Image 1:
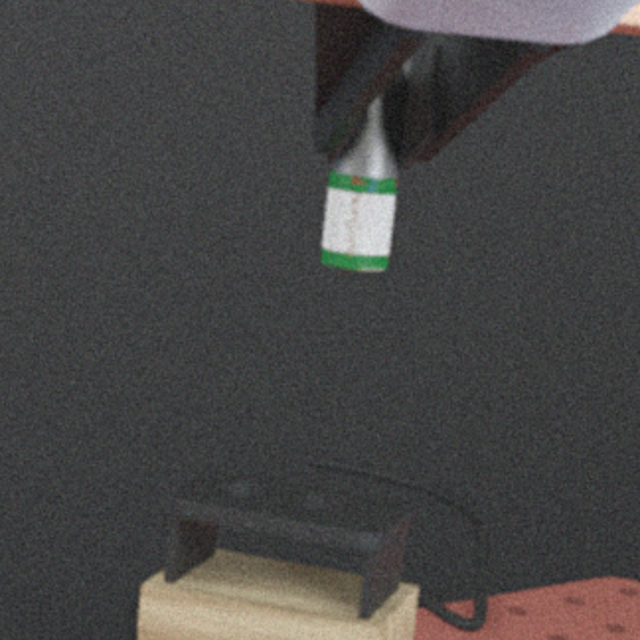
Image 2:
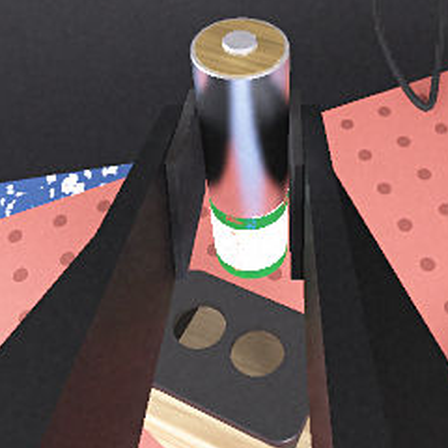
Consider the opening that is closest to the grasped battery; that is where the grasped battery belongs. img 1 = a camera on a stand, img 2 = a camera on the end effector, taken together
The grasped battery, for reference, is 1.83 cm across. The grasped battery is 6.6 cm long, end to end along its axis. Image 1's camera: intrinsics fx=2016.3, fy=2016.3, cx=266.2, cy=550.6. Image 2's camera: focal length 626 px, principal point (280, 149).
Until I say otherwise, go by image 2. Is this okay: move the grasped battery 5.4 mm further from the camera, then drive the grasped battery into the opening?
Yes. It's already straight, so go ahead.
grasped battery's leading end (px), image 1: (353, 266)
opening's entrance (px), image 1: (322, 503)
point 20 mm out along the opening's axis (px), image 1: (329, 435)
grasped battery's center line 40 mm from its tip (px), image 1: (370, 118)
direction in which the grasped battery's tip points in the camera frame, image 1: [-0.10, 0.96, 0.26]
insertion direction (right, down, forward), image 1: [-0.10, 0.96, 0.26]
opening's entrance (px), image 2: (257, 349)
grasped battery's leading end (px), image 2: (251, 249)
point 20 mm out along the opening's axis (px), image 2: (255, 321)
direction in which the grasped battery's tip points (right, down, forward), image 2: [0.00, 0.69, 0.73]
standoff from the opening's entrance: 69.2 mm
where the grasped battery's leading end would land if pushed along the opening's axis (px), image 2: (257, 364)
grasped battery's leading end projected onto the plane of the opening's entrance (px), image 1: (326, 508)
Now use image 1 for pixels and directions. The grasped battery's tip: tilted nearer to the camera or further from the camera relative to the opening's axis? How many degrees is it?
0 deg
